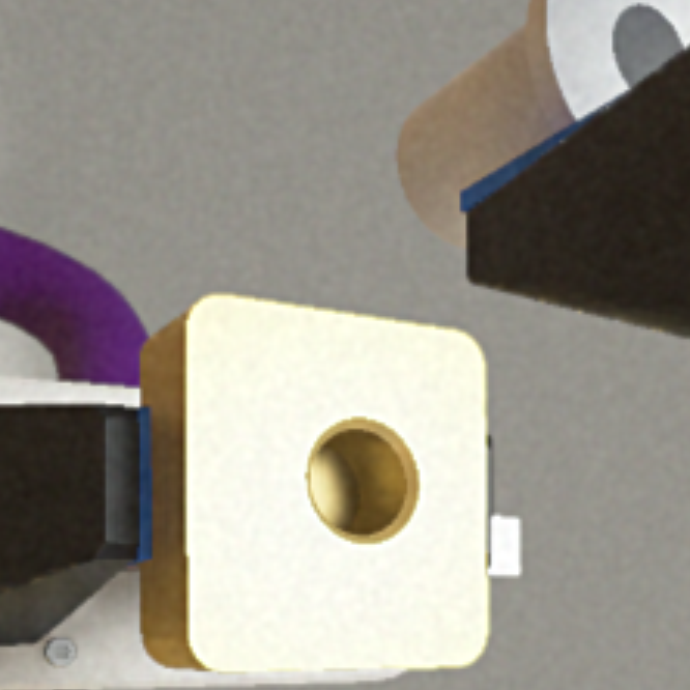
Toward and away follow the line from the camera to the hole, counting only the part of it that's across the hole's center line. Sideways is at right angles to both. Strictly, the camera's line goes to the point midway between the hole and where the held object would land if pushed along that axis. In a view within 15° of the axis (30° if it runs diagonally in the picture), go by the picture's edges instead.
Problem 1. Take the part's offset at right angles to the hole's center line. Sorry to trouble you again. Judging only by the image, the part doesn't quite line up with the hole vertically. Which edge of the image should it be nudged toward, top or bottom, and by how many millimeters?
Bottom, 21.1 mm
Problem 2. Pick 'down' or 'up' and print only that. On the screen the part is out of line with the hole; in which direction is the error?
up
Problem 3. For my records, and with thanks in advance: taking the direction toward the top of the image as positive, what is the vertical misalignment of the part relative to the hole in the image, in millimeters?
+21.1 mm
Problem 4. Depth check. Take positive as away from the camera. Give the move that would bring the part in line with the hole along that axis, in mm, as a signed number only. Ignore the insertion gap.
+4.6
